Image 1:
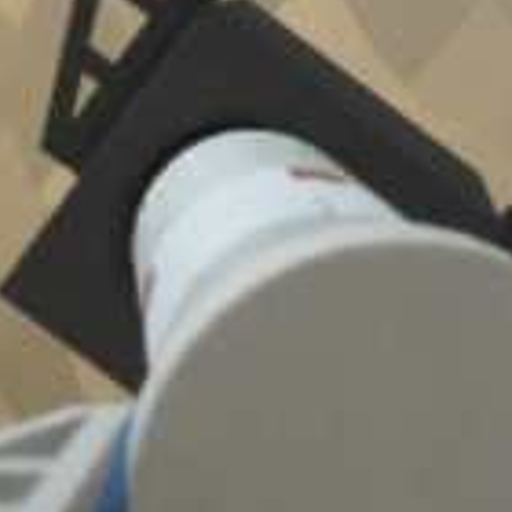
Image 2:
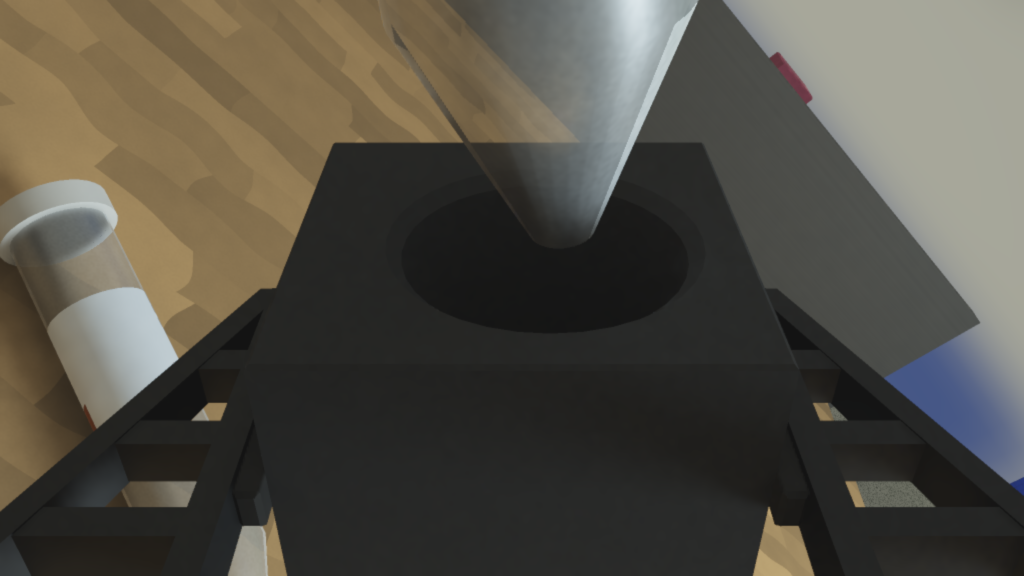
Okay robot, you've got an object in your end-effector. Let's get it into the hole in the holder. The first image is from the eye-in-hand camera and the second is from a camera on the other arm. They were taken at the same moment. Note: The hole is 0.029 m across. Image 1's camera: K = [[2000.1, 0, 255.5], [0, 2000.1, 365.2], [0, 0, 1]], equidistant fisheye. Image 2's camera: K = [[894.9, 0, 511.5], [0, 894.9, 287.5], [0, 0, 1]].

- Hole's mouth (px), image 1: (238, 240)
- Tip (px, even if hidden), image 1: (236, 221)
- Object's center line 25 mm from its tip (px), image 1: (253, 251)
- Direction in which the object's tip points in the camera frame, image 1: [-0.08, -0.20, 0.98]
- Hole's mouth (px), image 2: (544, 238)
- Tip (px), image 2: (562, 228)
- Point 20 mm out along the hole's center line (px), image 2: (549, 43)
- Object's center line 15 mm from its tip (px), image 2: (548, 88)
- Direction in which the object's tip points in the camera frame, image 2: [0.11, 0.77, 0.62]
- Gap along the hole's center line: 2.4 mm
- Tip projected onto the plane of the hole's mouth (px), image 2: (561, 249)
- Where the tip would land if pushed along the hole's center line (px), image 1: (237, 219)
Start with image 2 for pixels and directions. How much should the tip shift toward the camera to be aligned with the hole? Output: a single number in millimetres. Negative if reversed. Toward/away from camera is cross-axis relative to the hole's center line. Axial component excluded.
-2.0
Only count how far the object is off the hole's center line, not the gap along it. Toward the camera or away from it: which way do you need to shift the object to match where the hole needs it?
Away
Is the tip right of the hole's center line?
Yes
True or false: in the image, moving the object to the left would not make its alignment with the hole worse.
True
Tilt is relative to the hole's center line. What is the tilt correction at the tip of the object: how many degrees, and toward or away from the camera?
6° toward the camera
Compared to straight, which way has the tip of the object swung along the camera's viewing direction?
Away from the camera
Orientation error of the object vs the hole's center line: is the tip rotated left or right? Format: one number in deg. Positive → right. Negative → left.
6
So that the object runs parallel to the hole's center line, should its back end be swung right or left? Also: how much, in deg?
Right, 6°
